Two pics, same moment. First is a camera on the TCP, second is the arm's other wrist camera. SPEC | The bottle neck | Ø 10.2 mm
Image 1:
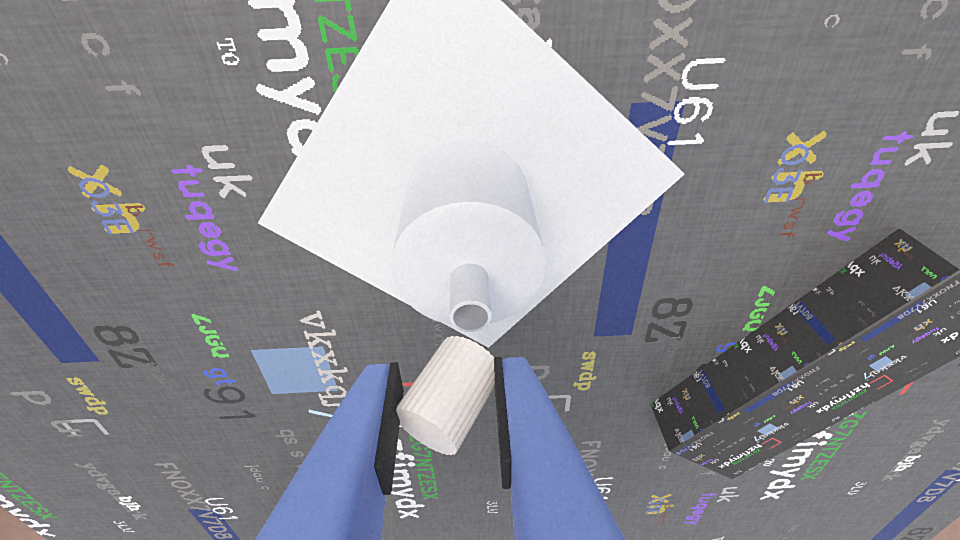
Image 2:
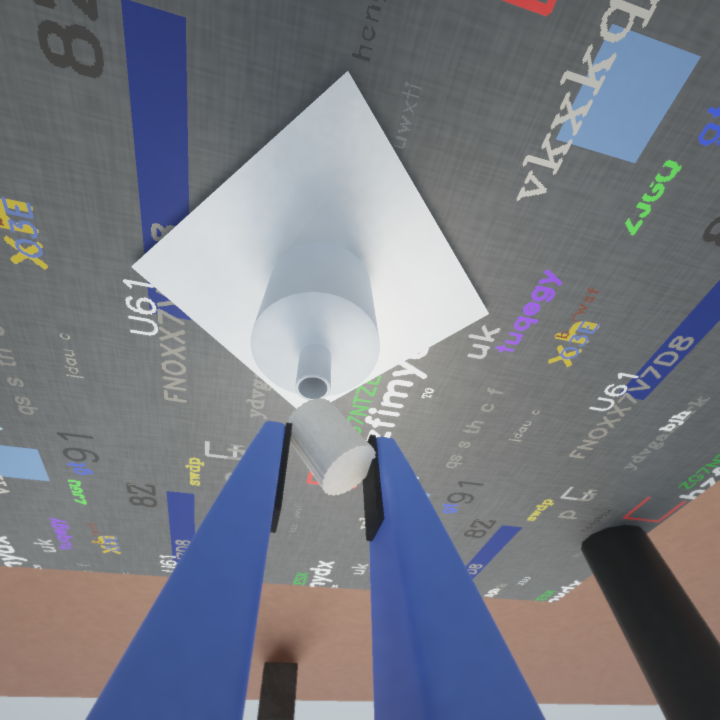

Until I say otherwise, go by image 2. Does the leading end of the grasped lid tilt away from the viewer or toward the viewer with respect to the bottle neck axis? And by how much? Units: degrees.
away, 6°
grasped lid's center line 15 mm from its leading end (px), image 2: (341, 460)
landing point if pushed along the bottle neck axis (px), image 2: (313, 387)
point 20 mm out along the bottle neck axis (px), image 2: (308, 443)
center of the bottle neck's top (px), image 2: (312, 388)
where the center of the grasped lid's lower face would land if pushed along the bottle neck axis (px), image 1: (470, 318)
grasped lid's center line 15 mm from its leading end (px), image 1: (434, 416)
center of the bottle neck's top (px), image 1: (470, 317)
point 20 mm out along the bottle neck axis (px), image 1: (472, 384)
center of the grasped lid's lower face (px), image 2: (310, 421)
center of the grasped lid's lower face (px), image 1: (471, 358)

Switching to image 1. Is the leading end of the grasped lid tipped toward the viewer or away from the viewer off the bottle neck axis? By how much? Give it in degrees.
toward, 10°

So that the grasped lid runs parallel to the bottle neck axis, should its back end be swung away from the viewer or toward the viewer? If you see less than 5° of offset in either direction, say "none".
toward
